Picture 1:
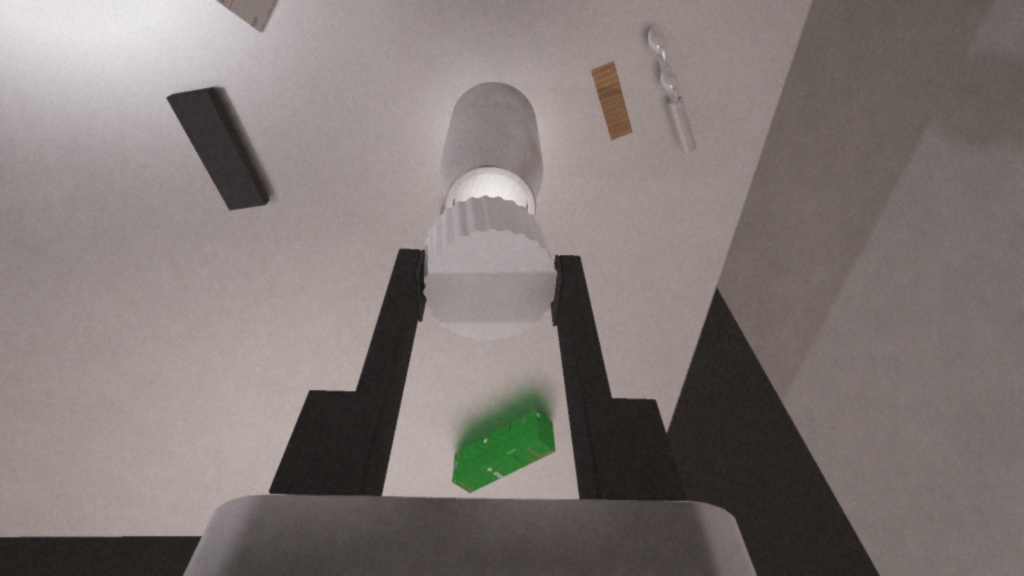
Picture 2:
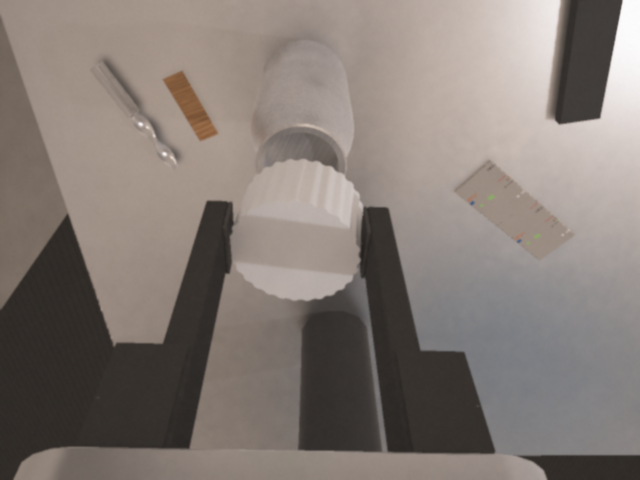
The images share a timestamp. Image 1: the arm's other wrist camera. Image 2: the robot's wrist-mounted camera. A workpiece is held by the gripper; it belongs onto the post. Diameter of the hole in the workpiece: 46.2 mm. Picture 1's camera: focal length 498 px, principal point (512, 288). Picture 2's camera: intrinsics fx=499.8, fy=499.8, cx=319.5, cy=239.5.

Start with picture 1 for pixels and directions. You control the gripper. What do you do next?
Swing the workpiece's back end 6° left and 3° to the far side, pivoting on its leading end. Move the workpiece 1 mm right. Then guide it straight on.
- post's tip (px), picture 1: (490, 208)
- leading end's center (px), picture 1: (485, 250)
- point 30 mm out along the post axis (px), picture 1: (489, 241)
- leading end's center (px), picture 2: (303, 210)
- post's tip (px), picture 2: (301, 167)
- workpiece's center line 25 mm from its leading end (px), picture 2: (295, 247)
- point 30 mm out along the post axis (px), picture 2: (300, 199)
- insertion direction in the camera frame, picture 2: [-0.01, -0.60, 0.80]
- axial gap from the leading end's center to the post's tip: 38 mm
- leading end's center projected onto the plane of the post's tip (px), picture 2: (304, 167)
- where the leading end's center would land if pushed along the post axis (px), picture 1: (487, 208)
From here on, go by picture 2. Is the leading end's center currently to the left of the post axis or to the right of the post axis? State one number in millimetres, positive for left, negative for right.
-1
